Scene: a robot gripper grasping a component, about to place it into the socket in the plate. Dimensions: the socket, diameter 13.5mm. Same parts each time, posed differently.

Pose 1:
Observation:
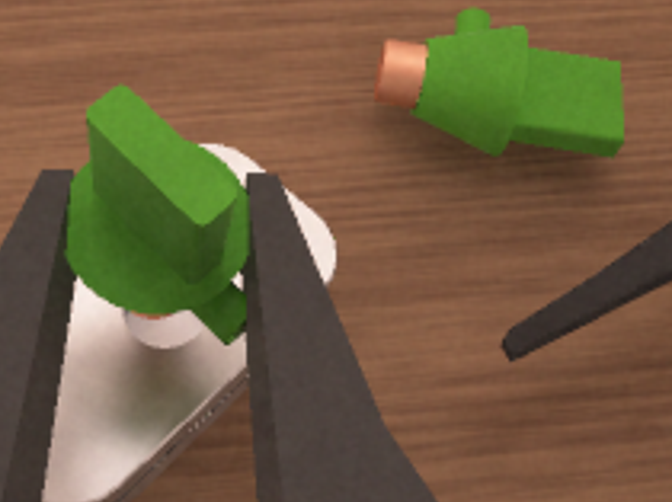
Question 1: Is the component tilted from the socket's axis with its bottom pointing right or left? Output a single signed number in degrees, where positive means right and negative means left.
-2
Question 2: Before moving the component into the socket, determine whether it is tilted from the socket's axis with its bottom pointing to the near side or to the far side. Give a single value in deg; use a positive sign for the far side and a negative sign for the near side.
7
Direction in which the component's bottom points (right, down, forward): [-0.05, 0.43, 0.90]

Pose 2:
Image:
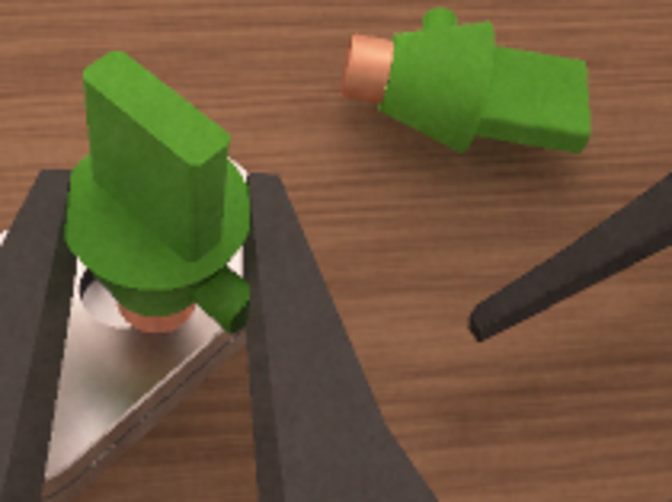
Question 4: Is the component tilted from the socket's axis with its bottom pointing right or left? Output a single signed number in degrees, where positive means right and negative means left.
2
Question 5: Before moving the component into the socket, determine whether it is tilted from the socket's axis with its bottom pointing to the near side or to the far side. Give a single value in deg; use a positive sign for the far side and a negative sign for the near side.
0
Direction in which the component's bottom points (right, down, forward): [-0.02, 0.61, 0.80]

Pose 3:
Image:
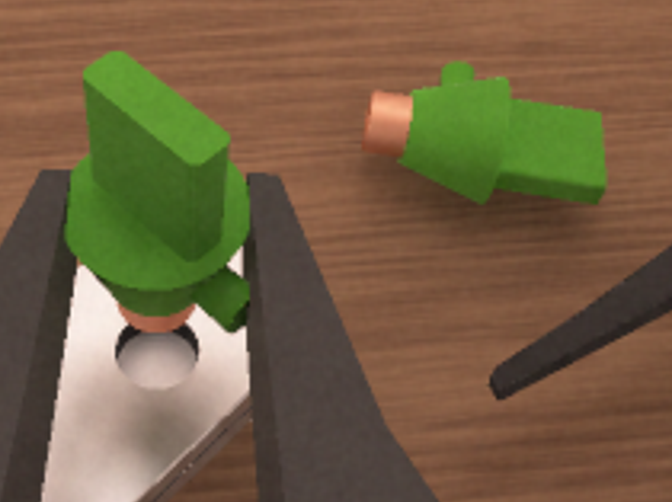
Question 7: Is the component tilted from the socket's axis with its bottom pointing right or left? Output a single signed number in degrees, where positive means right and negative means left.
0
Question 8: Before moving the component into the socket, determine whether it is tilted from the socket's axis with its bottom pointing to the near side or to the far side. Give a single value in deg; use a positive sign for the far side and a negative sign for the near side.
0
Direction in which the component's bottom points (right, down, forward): [-0.02, 0.61, 0.80]

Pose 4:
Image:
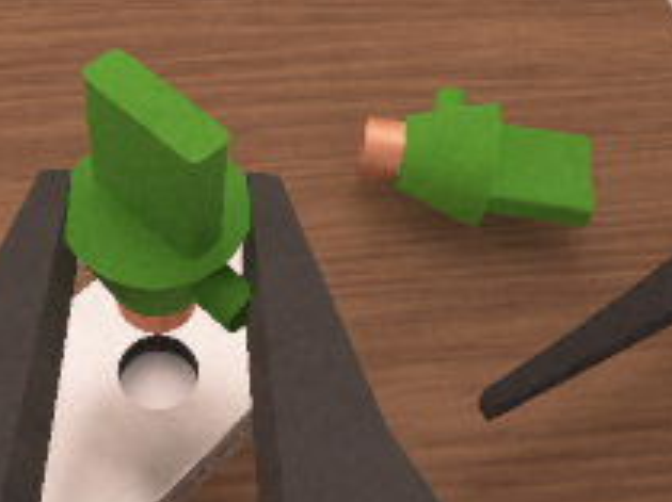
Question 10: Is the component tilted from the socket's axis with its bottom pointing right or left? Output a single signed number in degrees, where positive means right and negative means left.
0
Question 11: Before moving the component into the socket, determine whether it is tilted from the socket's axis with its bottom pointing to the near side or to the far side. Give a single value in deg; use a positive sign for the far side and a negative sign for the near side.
0
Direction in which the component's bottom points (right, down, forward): [-0.02, 0.61, 0.79]

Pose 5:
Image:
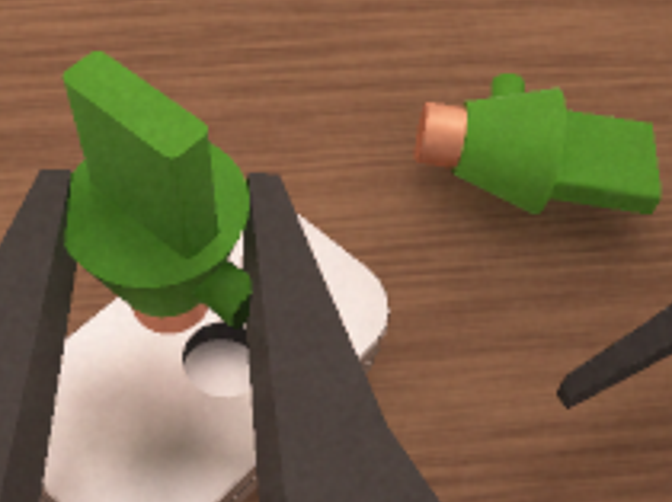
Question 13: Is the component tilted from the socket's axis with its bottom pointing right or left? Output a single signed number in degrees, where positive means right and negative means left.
6
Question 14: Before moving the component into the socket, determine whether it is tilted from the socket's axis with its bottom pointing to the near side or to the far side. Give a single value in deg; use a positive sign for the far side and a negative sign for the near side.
0
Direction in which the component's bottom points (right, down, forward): [0.09, 0.62, 0.78]

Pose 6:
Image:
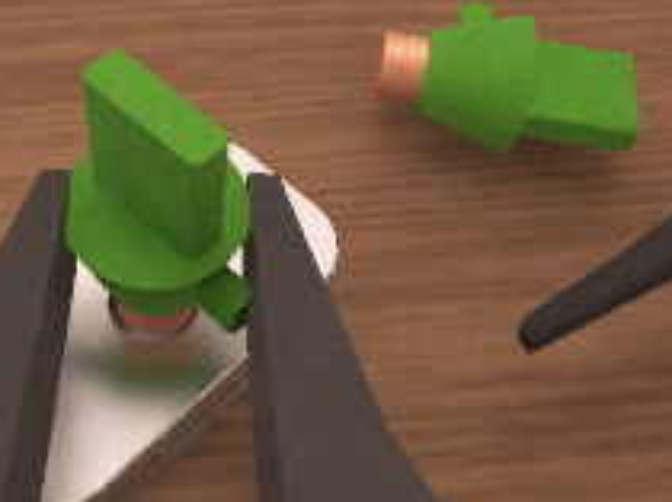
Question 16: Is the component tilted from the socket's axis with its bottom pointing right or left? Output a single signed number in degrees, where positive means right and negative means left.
0
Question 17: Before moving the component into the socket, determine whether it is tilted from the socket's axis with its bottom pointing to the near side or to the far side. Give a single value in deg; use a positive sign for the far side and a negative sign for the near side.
0
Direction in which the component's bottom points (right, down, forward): [-0.02, 0.61, 0.79]
